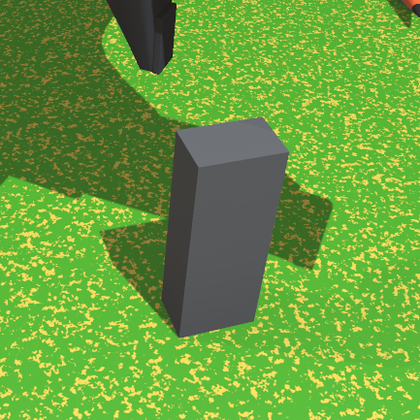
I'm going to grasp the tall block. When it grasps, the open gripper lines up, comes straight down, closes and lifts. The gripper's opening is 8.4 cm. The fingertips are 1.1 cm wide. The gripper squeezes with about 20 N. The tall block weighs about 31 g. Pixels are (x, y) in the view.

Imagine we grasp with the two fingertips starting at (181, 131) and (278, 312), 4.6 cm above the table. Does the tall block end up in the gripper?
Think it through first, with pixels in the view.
Way in: clear.
The fingers overlap it by 2.6 cm from their tips.
Width at the pads: 1.7 cm
Once gripped, the pads press on it head-on.
Weight: about 31 g
Center of mass: (218, 234), 0.1 cm horizontally from the middle of where it's gripped
The pads can hold that.
Answer: Yes.
